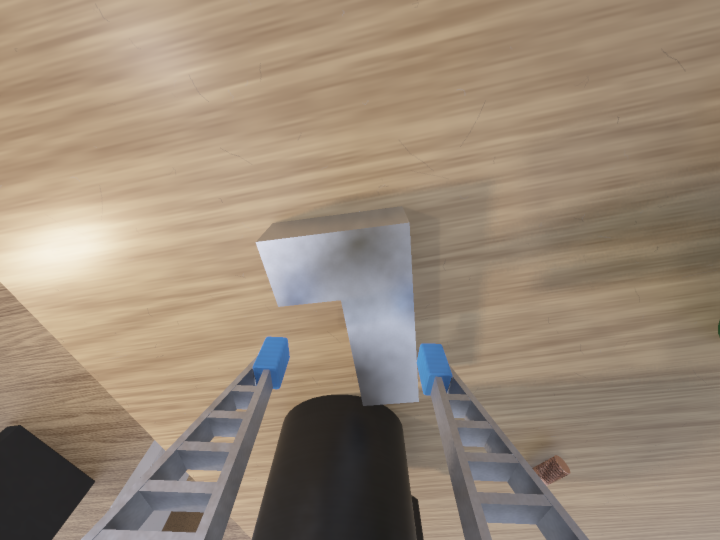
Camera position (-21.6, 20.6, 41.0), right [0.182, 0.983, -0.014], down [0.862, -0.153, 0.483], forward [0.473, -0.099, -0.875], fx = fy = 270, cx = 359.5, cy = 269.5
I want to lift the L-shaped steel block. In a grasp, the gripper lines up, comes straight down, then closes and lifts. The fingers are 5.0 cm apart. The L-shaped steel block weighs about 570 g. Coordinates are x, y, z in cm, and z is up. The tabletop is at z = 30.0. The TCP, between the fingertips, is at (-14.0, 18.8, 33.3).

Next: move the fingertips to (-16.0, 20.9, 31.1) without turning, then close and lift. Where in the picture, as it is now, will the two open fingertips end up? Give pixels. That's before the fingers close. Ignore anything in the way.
(334, 268) and (454, 273)

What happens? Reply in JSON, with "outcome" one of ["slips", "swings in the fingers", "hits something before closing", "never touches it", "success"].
{"outcome": "hits something before closing"}

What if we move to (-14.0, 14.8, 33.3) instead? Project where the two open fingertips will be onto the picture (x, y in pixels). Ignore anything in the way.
(194, 360) and (318, 365)
